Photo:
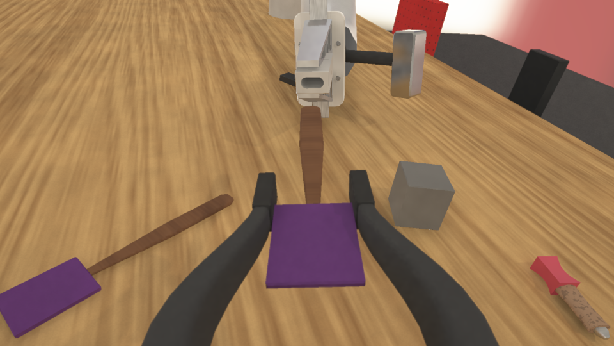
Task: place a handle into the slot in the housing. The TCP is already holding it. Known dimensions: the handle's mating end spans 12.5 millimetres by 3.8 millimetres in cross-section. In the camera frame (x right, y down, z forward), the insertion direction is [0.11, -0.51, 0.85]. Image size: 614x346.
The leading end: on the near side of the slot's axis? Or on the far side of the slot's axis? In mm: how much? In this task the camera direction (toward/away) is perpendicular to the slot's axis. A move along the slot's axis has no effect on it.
near side, 1.7 mm
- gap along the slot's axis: 52.8 mm
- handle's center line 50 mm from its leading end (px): (311, 144)

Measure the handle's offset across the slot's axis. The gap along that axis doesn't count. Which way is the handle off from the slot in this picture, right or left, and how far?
Right, 3.9 mm

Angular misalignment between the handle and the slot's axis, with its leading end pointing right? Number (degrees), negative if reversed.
-7

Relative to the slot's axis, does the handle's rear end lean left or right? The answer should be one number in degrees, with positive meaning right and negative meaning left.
7
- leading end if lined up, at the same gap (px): (303, 108)
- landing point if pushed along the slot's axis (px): (317, 82)
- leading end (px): (310, 107)
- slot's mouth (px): (312, 82)
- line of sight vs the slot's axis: 18°
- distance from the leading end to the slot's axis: 4.3 mm
